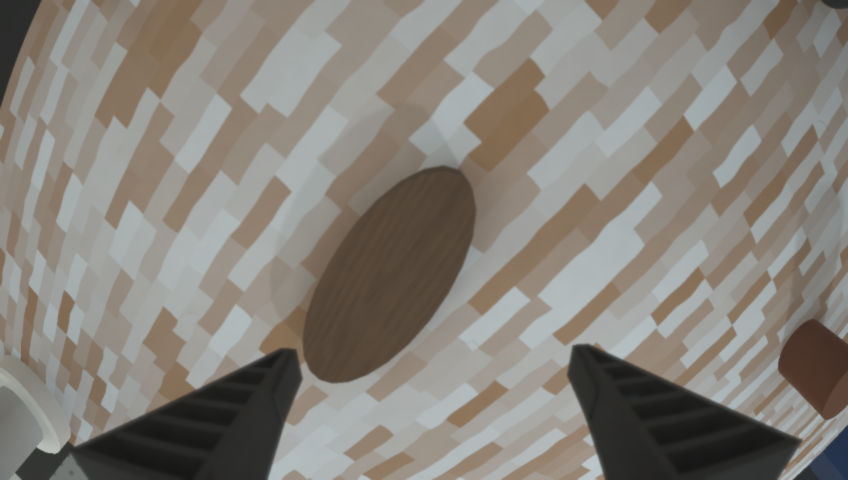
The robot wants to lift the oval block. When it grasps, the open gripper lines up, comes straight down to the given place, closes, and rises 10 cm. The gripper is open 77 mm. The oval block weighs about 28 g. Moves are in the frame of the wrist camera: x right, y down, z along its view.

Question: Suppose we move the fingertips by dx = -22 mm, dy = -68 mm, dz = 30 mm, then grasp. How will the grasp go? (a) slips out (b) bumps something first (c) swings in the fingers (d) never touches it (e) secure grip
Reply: d

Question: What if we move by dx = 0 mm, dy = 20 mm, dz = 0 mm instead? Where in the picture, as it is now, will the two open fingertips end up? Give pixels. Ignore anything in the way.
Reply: [304, 424] and [563, 421]

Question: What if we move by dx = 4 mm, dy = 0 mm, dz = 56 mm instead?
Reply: [348, 325] and [533, 322]

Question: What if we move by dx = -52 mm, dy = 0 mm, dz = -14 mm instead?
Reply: [129, 359] and [380, 381]

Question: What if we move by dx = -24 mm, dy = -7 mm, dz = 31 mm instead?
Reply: [263, 316] and [475, 317]

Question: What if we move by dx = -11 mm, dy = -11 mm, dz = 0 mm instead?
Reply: [262, 326] and [534, 325]

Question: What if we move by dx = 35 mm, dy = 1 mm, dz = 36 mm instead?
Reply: [421, 340] and [620, 330]

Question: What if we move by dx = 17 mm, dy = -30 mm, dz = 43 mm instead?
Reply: [373, 254] and [574, 250]
